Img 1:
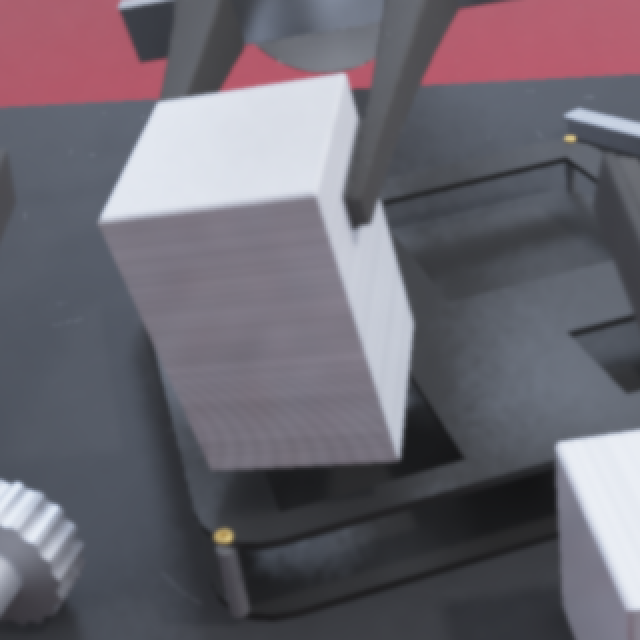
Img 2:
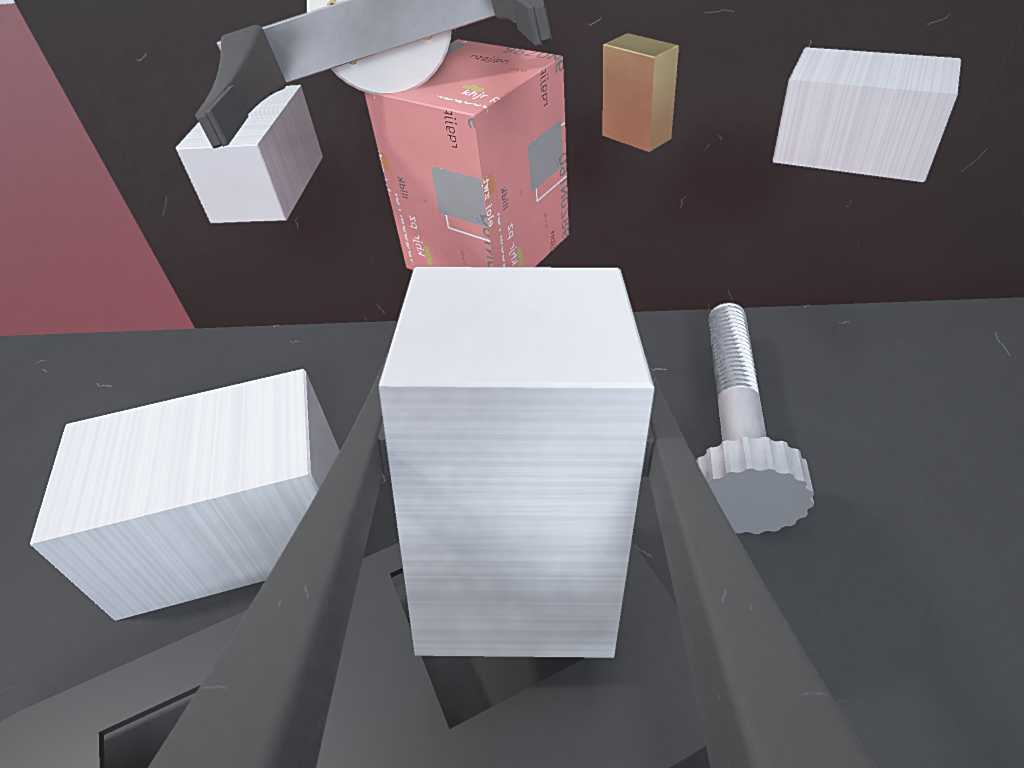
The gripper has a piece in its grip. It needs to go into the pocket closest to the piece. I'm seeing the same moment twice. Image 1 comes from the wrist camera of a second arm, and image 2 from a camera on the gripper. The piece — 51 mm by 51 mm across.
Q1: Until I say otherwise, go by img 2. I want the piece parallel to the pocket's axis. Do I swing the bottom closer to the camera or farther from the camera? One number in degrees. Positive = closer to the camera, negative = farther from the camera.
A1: -9

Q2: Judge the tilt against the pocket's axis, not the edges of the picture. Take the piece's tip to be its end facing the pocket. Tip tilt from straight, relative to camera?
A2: 9° toward the camera.

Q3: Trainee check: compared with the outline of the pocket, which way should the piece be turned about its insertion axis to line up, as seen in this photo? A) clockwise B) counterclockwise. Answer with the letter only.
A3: B

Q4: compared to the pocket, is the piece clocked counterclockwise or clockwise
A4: clockwise

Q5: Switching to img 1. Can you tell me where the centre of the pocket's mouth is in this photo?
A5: (346, 429)

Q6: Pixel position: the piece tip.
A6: (317, 395)

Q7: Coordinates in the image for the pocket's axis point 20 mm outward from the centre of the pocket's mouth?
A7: (337, 371)

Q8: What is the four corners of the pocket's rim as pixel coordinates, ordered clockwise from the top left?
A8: (240, 403), (402, 360), (466, 459), (279, 512)

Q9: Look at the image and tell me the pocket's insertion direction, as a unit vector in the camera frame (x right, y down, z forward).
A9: [0.14, 0.90, 0.42]

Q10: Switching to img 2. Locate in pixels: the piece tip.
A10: (514, 578)

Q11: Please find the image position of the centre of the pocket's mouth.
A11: (497, 605)

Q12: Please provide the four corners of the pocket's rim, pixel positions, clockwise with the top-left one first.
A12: (389, 573), (535, 507), (617, 641), (449, 729)

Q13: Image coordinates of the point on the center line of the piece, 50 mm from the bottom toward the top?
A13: (515, 444)

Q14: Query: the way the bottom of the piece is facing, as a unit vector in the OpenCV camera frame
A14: [0.00, 0.82, 0.57]

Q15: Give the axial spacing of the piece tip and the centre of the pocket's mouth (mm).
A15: 12.9 mm

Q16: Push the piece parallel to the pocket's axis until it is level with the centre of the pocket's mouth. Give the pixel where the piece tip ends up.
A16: (518, 599)

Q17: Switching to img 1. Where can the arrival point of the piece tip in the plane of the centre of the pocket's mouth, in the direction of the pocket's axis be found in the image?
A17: (323, 433)

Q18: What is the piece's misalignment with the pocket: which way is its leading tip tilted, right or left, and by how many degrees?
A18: Right, 8 degrees

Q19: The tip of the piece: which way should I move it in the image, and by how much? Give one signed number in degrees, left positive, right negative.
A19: 8°
